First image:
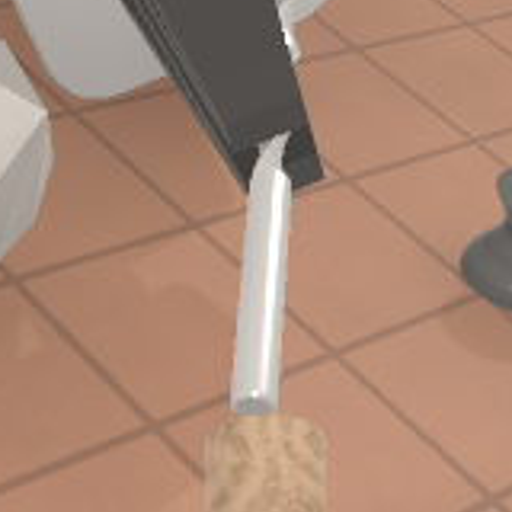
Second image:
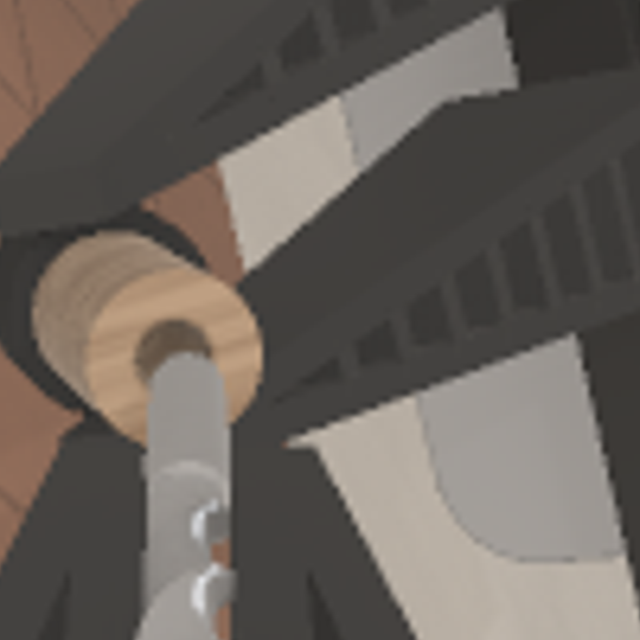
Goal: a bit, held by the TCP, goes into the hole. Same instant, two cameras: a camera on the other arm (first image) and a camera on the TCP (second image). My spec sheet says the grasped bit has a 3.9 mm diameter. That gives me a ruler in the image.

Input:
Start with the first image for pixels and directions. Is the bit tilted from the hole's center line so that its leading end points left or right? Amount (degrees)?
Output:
Left, 4°
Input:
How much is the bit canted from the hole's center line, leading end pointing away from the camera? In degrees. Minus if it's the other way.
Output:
-13
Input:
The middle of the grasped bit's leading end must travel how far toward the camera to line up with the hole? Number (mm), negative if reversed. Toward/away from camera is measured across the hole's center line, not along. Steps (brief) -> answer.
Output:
The first image: leading end at [253, 409], hole at [265, 438]
The second image: leading end at [187, 388], hole at [174, 359]
Let g be the gap along the axis, d the offset away from the first image's camera, and s the offset to the right in the first image
s ≈ -1.0 mm
In the first image it looks 2.4 mm out along the axis: 0.92 g - 0.39 d = 2.4
In the second image it looks 0.8 mm across the axis (down is positive): 0.81 d - 0.59 s = 0.8
Solving: g = 2.7 mm, d = 0.3 mm
So: 0.3
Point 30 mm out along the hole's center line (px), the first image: [264, 125]
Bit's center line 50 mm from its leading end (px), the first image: [283, 16]
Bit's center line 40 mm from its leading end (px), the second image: [189, 597]
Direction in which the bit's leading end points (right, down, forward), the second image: [-0.03, -0.23, 0.97]
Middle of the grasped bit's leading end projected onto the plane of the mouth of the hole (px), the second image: [175, 379]
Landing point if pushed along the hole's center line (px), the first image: [253, 440]
